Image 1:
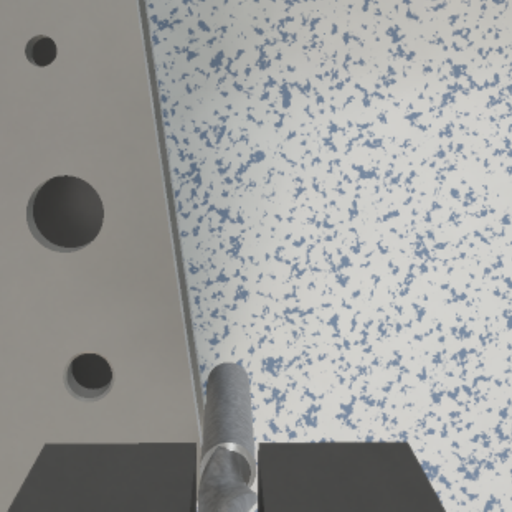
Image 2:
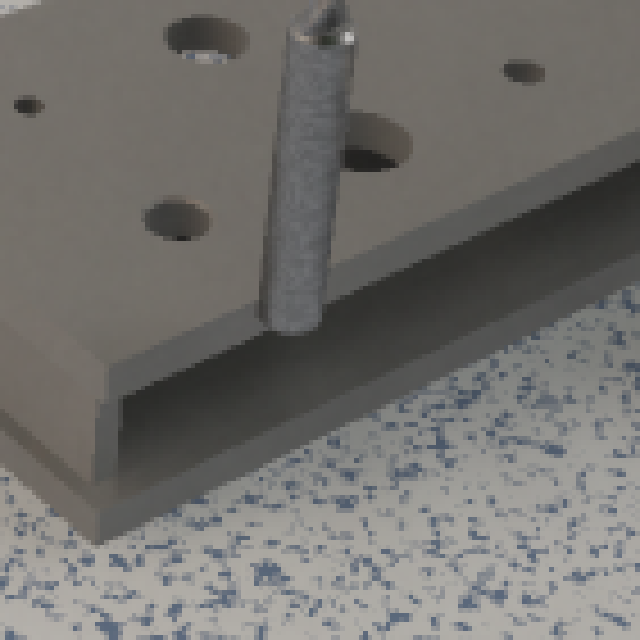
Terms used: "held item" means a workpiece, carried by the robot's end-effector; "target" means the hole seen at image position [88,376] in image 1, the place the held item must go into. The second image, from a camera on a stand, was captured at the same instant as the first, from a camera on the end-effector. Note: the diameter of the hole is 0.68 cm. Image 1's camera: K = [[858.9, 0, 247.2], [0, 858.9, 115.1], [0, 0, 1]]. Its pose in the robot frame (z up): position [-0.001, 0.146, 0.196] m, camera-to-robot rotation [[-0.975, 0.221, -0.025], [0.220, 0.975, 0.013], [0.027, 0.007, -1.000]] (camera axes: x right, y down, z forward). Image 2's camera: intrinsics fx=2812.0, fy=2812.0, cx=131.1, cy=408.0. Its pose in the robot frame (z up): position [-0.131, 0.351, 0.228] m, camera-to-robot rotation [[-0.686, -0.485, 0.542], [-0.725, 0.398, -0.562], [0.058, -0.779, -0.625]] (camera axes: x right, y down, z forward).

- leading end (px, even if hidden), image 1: [228, 382]
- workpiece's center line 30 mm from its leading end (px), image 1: [228, 464]
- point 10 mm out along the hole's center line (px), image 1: [77, 399]
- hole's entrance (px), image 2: [178, 217]
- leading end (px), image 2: [288, 319]
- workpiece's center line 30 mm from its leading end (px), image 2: [320, 46]
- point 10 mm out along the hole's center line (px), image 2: [184, 133]
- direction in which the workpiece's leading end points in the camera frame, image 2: [-0.06, 0.78, 0.62]
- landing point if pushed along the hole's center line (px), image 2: [287, 332]
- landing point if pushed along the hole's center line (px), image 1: [228, 378]
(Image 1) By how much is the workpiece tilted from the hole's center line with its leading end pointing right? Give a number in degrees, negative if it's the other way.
0.4
